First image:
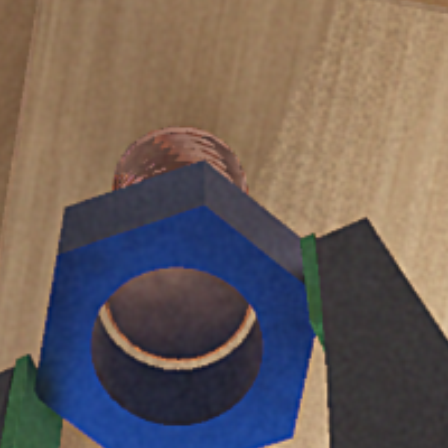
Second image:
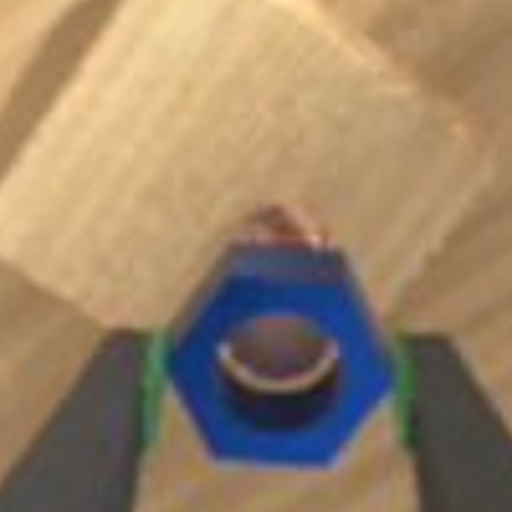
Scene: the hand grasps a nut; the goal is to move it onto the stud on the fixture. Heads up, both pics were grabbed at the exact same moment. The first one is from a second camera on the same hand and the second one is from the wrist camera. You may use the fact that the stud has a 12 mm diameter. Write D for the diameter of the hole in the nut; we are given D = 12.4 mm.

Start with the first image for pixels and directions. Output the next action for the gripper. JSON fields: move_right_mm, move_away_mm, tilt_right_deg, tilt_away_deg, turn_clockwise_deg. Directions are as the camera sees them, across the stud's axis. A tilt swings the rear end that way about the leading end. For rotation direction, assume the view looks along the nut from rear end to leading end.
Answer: {"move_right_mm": 0.0, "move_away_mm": 0.1, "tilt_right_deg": 0, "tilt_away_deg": 0, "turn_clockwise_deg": 0}
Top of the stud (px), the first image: (178, 294)
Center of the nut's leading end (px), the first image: (177, 294)
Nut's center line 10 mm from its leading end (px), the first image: (176, 346)
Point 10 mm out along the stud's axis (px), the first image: (177, 347)
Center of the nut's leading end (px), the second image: (278, 333)
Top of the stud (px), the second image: (278, 332)
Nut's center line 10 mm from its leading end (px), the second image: (278, 373)
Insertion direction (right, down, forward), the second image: [0.01, -0.39, 0.92]
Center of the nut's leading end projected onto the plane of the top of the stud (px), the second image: (278, 333)
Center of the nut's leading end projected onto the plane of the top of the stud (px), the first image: (177, 293)
